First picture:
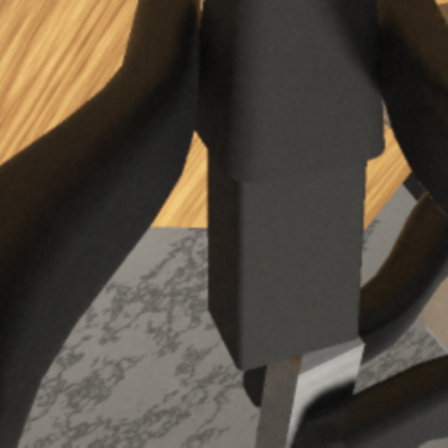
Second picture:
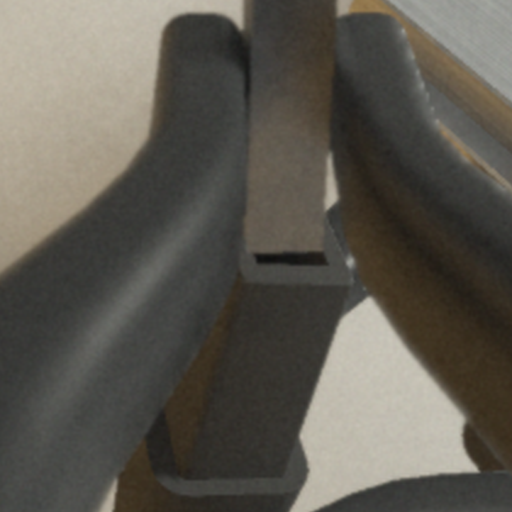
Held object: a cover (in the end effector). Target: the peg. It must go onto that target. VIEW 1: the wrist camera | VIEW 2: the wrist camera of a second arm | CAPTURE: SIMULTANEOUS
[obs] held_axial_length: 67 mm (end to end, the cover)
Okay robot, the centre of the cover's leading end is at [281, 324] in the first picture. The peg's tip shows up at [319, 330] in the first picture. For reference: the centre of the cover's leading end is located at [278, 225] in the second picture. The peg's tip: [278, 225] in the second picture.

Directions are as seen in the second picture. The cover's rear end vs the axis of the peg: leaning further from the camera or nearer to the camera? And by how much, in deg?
4 degrees nearer

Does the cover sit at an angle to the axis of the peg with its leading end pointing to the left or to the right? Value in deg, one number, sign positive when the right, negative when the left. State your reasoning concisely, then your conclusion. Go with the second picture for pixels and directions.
Leading end at [278, 225]
30 mm back along its center line: [200, 474]
If it were straight, that would be at [269, 466]
The difference has a component of 67.4 px to the left
At about 10.51 px/mm, that's 67.4 / 10.51 = 6.4 mm
Its rear end leans asin(6.4 / 30) = 12° that way, so its leading end points to the right
=> 12

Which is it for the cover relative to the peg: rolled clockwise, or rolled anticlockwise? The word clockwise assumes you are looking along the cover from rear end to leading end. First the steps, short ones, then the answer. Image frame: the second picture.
Across its leading end, its midline runs from [221, 223] to [333, 227]
Matched to the peg, that would run from [220, 217] to [335, 234]
So it's rolled about 9° clockwise
=> clockwise

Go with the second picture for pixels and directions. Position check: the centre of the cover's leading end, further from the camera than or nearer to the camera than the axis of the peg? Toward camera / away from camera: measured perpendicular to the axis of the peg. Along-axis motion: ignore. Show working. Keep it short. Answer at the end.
The second picture: leading end at [278, 225], peg at [278, 225]
The first picture: leading end at [281, 324], peg at [319, 330]
Let g be the gap along the axis, d the offset away from the second picture's camera, and s the offset to the right in the second picture
s ≈ 0.0 mm
In the second picture it looks 0.0 mm out along the axis: 0.75 g - 0.66 d = 0.0
In the first picture it looks -4.0 mm across the axis (right is positive): -0.64 d + 0.76 s = -4.0
Solving: g = 5.5 mm, d = 6.2 mm
=> further

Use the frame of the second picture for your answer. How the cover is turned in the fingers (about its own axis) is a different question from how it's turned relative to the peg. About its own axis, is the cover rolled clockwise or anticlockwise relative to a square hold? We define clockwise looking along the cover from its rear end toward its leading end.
anticlockwise
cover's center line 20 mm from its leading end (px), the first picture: [285, 155]
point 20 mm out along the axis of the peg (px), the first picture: [344, 200]
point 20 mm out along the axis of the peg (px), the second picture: [271, 405]
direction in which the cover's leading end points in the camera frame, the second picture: [0.23, -0.88, -0.42]
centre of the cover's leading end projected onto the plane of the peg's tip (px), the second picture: [280, 173]
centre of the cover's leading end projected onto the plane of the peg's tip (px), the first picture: [275, 358]
